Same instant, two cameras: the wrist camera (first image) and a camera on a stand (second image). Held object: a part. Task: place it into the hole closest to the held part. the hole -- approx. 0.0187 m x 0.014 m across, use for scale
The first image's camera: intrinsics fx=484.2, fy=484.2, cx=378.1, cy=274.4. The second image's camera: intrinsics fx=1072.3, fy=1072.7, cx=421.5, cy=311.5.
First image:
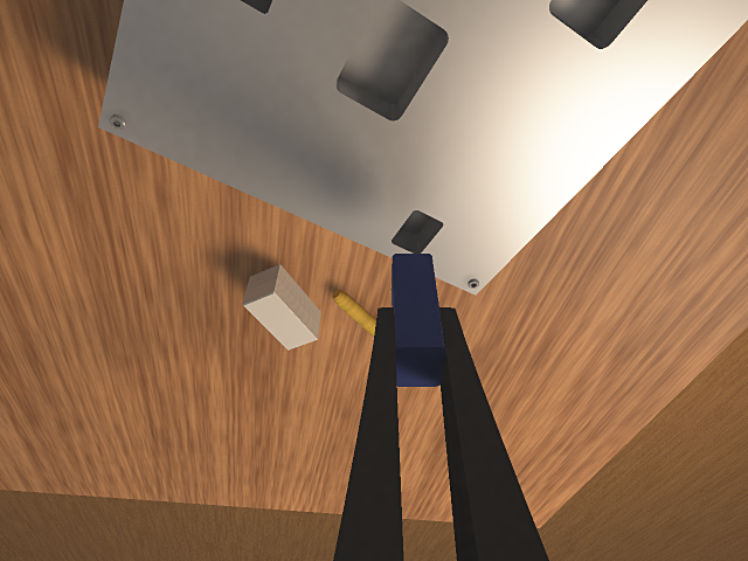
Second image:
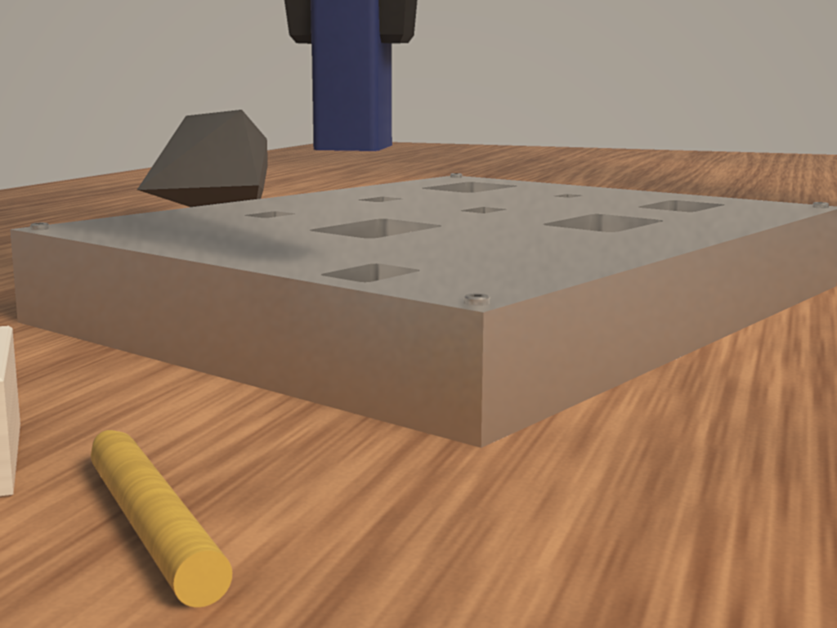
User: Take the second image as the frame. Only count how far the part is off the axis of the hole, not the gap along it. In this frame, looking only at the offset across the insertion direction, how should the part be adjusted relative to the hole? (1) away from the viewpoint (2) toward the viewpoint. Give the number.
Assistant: 2

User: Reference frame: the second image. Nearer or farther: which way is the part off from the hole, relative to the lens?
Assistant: Farther

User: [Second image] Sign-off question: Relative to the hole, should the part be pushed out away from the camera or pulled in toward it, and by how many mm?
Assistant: In toward the camera, 3 mm

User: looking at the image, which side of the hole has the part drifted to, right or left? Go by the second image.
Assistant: left
